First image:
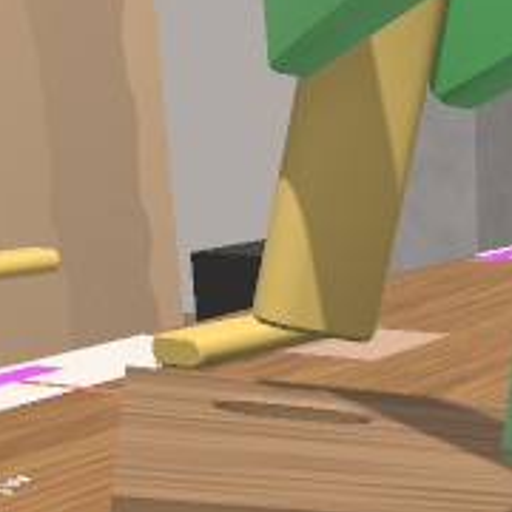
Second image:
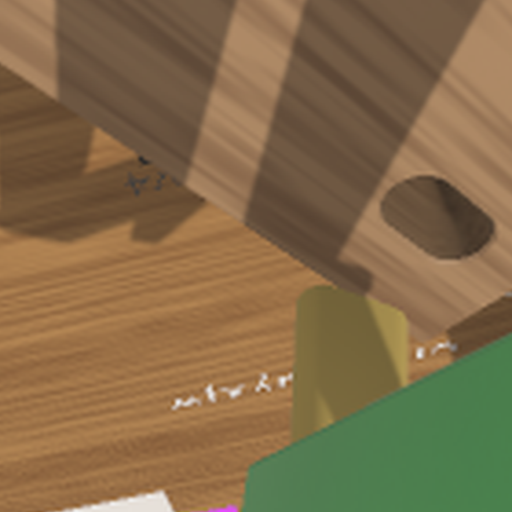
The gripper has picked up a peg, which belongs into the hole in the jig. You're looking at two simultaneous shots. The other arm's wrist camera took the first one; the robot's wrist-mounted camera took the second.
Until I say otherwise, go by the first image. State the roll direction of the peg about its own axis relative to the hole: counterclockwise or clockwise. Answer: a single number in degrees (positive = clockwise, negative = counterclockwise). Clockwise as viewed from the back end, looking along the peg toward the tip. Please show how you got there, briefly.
Across its tip, its midline runs from (259, 322) to (362, 340)
Matched to the hole, that would run from (254, 318) to (368, 344)
So it's rolled about 21° counterclockwise
Answer: -21

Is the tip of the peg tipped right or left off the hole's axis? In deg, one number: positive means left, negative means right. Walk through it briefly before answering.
Tip at (312, 331)
30 mm back along its center line: (366, 68)
If it were straight, that would be at (337, 62)
The difference has a component of 29.5 px right
At about 9.24 px/mm, that's 29.5 / 9.24 = 3.2 mm
Its back end leans asin(3.2 / 30) = 6° that way, so its tip points left
Answer: 6

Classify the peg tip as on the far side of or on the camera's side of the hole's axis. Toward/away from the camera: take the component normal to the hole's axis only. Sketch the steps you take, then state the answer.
The first image: tip at (312, 331), hole at (293, 409)
The second image: tip at (351, 310), hole at (438, 222)
Let g be the gap along the axis, d the offset away from the first image's camera, and s the offset to the right in the first image
s ≈ 1.3 mm
In the first image it looks 9.3 mm out along the axis: 0.98 g + 0.2 d = 9.3
In the second image it looks -12.0 mm across the axis (right is positive): -0.9 d - 0.45 s = -12.0
Solving: g = 6.9 mm, d = 12.7 mm
Answer: Far side
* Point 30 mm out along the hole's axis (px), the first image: (318, 127)
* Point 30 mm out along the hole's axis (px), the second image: (464, 431)
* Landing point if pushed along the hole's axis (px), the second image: (347, 266)
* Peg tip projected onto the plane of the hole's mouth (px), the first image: (307, 389)

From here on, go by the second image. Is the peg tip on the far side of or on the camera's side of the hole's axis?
Far side

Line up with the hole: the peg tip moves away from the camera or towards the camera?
Towards
